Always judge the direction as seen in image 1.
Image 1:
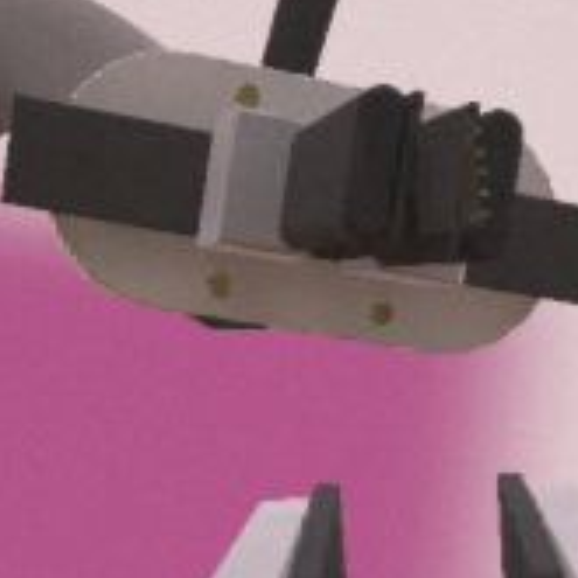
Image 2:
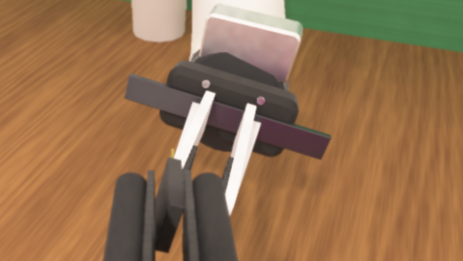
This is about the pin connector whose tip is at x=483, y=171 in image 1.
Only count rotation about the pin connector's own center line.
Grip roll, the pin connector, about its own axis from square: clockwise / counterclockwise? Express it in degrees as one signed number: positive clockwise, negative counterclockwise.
-15
